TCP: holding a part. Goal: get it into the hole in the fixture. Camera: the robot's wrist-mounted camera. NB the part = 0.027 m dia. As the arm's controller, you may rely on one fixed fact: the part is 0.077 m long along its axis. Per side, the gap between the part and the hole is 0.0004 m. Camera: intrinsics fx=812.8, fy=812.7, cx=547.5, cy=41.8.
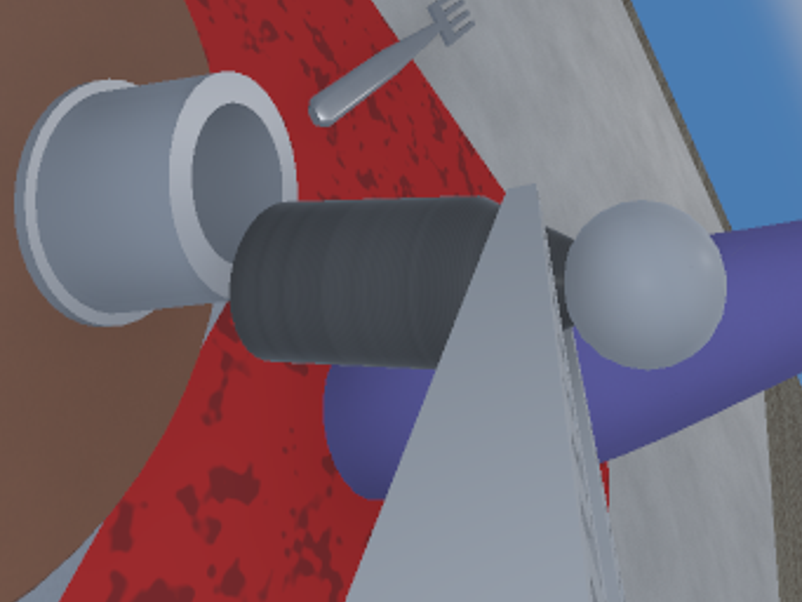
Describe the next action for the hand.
Swing the part's rear end 5.0° up in the image and 9.2° away from the camera, pivoting on its leading end. Move the part 17.4 mm up in the image and 6.9 mm towards the camera. Then push it straight in.
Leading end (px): (281, 279)
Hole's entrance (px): (241, 182)
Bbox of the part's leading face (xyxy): [229, 204, 325, 358]
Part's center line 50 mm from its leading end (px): (547, 281)
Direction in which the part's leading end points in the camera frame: [-0.94, 0.09, 0.34]
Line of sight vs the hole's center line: 58.7°
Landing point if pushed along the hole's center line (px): (268, 281)
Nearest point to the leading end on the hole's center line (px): (254, 180)
